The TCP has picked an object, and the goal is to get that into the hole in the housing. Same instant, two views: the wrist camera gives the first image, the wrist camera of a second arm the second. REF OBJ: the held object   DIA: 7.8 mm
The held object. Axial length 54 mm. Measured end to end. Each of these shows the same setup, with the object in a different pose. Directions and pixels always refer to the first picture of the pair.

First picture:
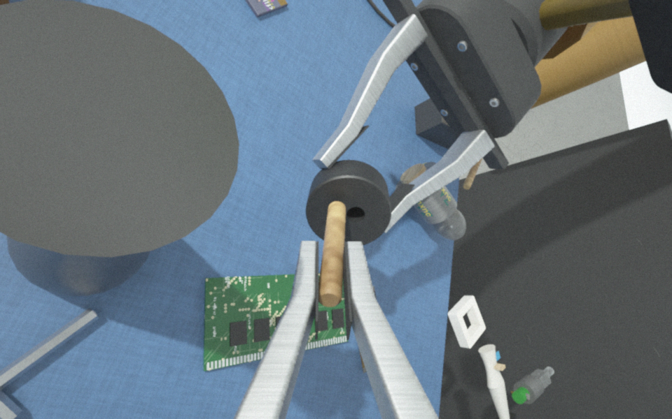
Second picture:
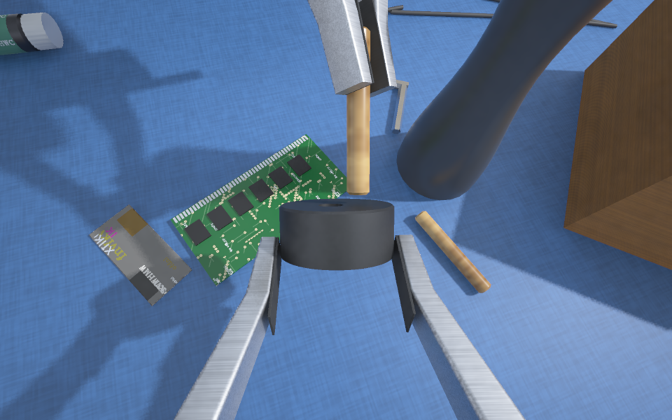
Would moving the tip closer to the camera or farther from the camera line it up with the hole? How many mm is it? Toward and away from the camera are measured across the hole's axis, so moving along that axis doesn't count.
5 mm farther
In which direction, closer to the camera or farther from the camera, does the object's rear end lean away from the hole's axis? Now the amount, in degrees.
0°
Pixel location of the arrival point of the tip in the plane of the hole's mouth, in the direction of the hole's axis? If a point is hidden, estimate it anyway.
(337,204)

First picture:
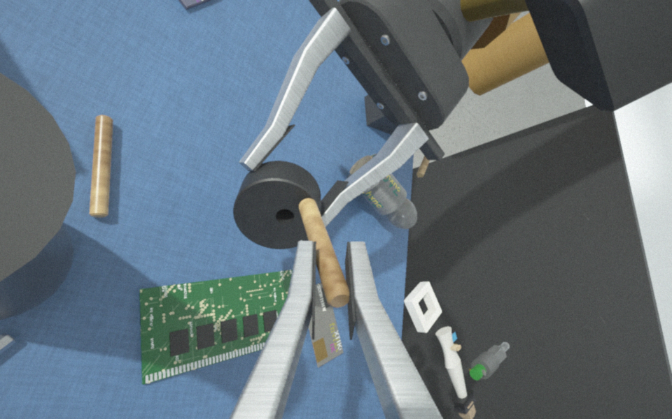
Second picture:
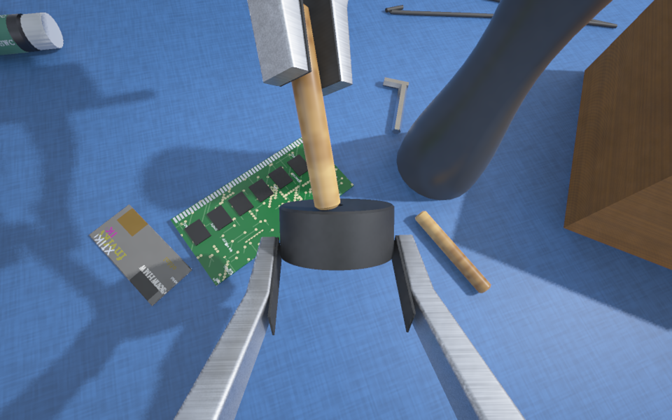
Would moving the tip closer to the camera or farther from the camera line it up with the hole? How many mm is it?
8 mm farther
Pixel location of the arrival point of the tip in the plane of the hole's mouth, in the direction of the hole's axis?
(307,203)

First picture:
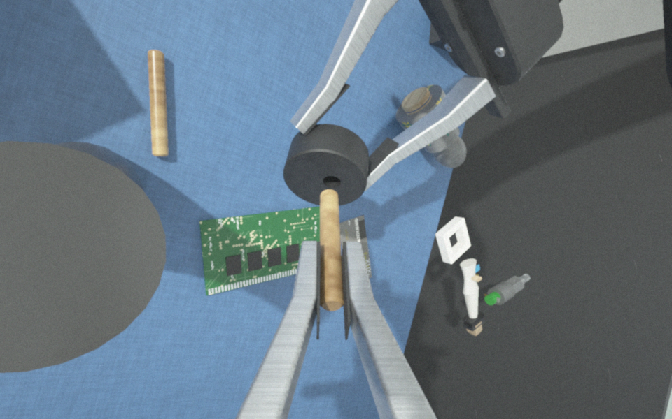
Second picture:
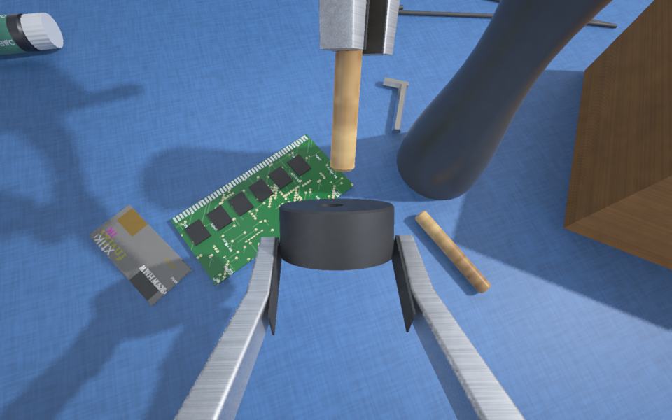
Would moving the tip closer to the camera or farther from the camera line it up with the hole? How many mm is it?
5 mm farther
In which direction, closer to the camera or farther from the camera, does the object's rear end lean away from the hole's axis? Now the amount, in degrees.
11° closer
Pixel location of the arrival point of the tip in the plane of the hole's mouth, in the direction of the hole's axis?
(332,174)

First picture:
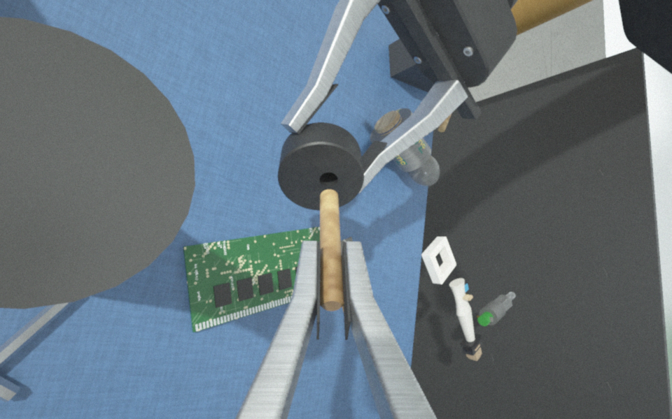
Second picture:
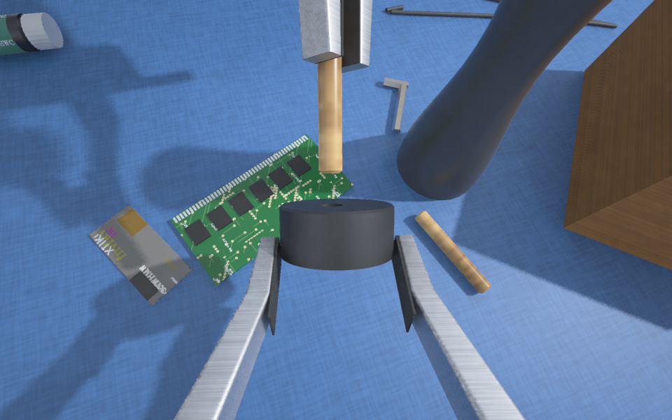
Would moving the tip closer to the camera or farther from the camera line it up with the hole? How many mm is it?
0 mm
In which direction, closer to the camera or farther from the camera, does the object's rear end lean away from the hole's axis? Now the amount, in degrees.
0°
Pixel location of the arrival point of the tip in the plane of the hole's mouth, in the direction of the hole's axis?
(328,179)

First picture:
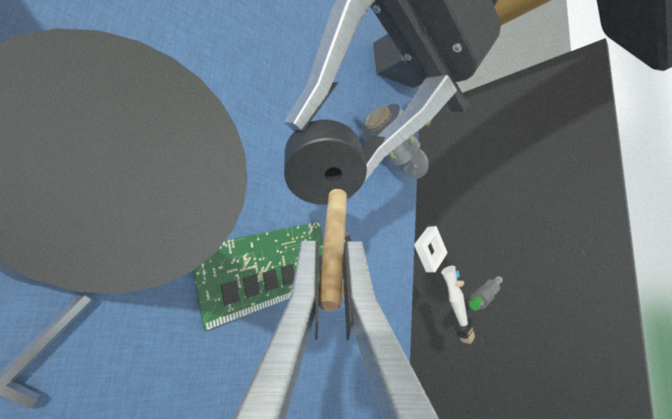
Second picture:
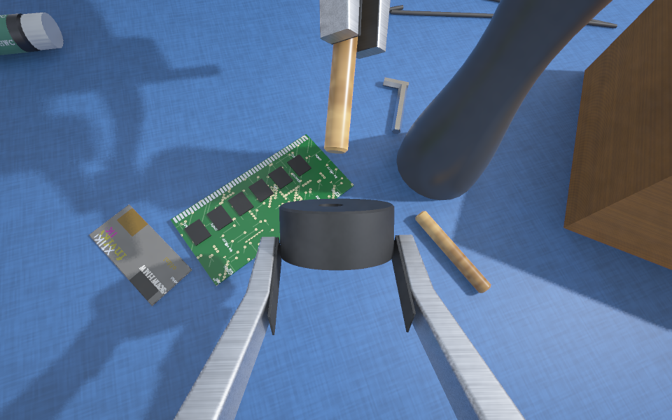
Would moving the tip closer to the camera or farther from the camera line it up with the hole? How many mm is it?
2 mm farther
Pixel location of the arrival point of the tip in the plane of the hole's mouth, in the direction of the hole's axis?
(333,170)

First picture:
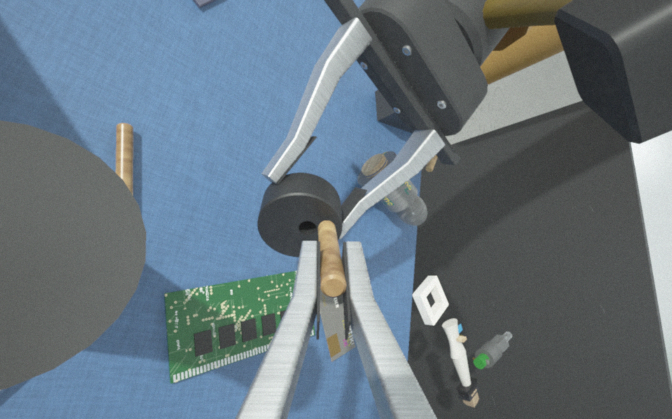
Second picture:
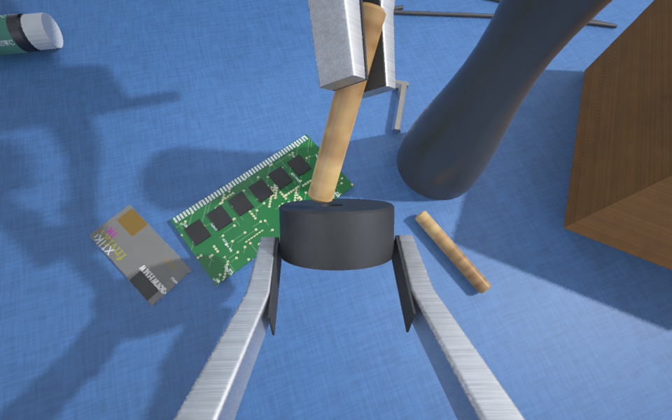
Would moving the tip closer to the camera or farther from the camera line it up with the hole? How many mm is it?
3 mm farther
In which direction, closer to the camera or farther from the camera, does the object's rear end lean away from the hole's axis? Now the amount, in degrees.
21° closer
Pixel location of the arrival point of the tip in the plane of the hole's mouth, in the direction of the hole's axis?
(326,223)
